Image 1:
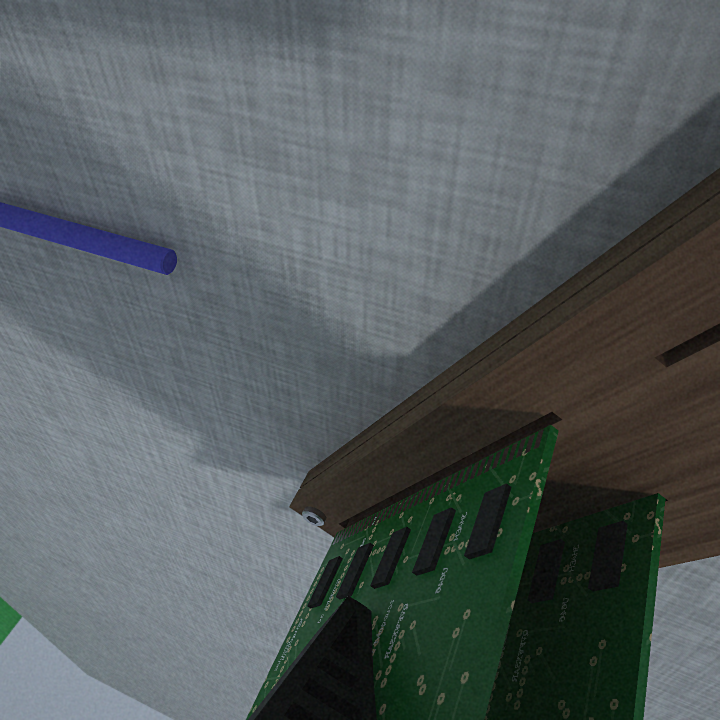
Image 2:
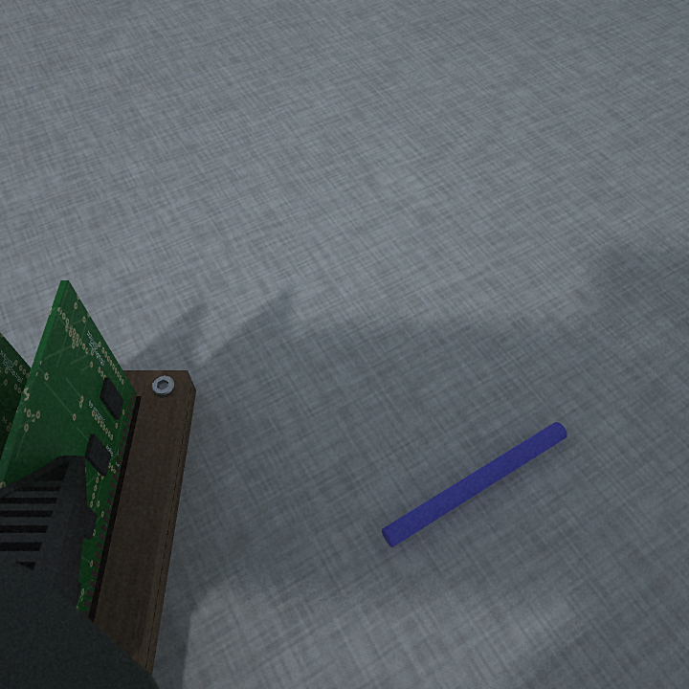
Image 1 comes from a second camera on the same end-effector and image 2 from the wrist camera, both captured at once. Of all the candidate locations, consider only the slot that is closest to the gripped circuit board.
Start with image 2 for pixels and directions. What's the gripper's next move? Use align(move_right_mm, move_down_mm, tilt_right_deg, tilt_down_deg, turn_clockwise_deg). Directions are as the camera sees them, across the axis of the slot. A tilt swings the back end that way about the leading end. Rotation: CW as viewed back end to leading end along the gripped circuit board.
align(0.2, -0.1, 0, 0, 0)

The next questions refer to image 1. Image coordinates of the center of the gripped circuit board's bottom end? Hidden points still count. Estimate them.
(422, 492)

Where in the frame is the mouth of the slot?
(424, 483)

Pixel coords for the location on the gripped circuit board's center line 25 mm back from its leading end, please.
(374, 610)

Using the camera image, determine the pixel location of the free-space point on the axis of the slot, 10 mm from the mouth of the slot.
(407, 526)

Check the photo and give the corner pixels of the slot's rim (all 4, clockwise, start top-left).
(340, 522), (547, 413), (557, 422), (347, 527)

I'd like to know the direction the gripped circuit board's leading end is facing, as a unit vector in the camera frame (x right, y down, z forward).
[0.39, -0.68, 0.62]

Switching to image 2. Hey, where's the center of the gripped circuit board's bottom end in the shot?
(102, 535)

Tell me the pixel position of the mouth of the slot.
(106, 537)

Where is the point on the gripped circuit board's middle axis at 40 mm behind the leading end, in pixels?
(25, 471)

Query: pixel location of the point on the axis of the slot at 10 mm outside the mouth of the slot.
(91, 525)

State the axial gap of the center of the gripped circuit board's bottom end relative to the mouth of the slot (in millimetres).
2 mm

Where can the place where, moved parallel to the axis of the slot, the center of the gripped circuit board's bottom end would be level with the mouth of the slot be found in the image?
(105, 538)

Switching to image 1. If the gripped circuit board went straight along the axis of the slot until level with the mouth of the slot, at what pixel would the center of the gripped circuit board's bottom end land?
(425, 484)

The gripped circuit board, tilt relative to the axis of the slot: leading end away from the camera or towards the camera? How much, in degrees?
0 degrees
